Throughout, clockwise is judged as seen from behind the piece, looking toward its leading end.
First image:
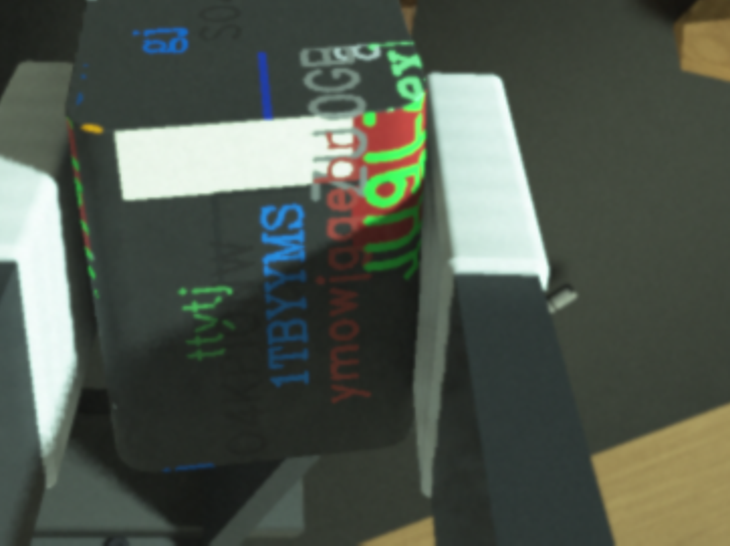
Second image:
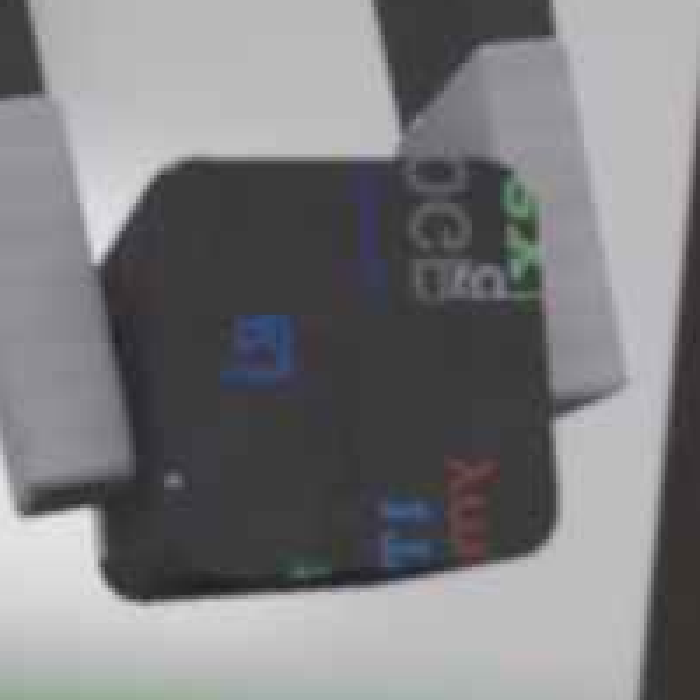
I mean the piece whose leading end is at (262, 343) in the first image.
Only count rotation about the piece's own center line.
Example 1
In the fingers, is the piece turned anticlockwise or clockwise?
anticlockwise
